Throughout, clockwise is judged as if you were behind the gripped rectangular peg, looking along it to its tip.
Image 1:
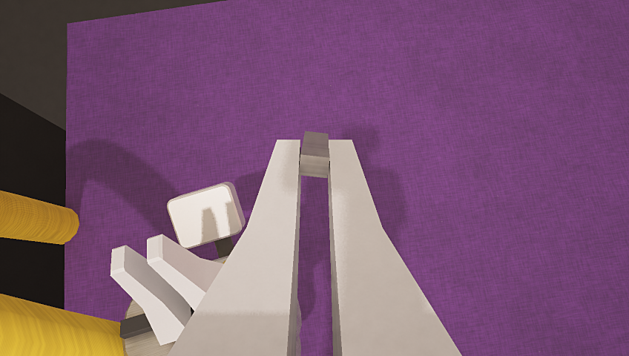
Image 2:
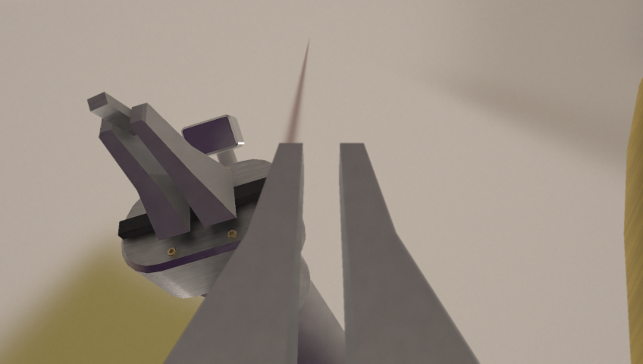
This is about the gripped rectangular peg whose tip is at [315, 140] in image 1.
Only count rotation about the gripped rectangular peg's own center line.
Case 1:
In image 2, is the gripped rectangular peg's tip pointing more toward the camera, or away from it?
Toward

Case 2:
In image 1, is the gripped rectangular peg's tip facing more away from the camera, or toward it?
Away
